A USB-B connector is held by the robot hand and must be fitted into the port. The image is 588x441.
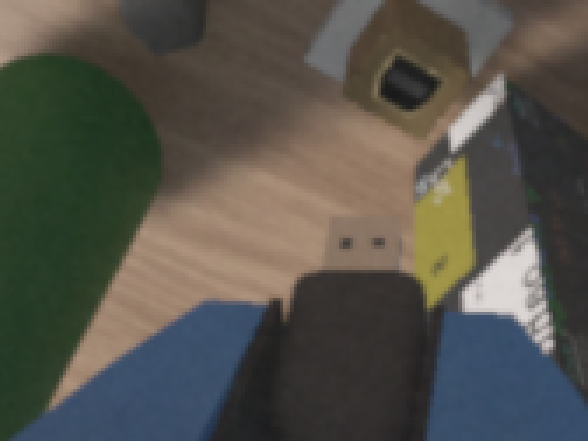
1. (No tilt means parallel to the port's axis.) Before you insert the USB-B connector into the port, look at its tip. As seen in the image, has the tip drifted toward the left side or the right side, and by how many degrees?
The right side, 1.7 degrees
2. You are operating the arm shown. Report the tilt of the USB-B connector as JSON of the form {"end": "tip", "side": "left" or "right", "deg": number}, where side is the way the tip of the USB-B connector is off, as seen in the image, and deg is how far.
{"end": "tip", "side": "right", "deg": 1.7}
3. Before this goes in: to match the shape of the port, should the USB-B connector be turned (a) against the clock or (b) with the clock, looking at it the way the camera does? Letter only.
b
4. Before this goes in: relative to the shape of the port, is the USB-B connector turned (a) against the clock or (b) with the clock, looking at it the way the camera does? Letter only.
a
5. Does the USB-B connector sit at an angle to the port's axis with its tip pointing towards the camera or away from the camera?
away
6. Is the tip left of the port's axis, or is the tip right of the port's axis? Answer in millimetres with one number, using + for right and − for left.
-4.4
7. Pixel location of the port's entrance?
(407, 85)
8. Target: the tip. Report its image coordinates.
(367, 241)
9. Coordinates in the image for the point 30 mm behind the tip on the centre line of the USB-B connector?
(348, 428)
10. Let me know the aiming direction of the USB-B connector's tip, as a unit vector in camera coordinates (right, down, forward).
[-0.08, -0.52, 0.85]
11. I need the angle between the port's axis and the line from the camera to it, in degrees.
26.8°
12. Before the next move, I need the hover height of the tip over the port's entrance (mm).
38.7 mm
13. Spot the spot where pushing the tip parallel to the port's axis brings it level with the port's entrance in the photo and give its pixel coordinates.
(378, 89)
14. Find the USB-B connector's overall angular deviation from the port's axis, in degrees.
2.9°
